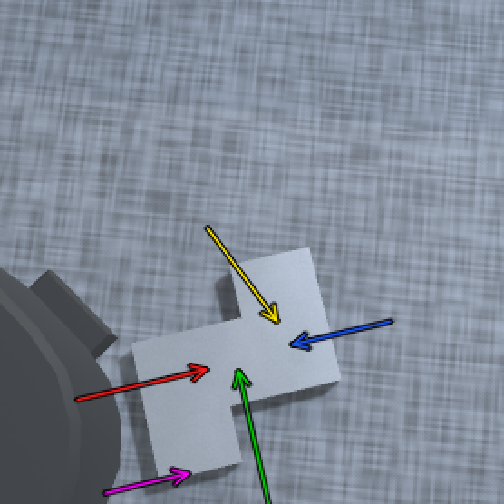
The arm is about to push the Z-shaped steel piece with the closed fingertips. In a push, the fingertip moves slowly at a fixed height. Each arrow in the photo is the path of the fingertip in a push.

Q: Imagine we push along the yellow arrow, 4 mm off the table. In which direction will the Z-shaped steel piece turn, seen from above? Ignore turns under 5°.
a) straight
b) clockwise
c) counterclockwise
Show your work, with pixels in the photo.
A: The push goes from [207, 227] to [276, 320].
In the photo, it goes mostly down.
The center of mass is at [236, 362].
The push's line passes right of the center of mass.
Pushing down, right of the center of mass, turns it clockwise.
Answer: b
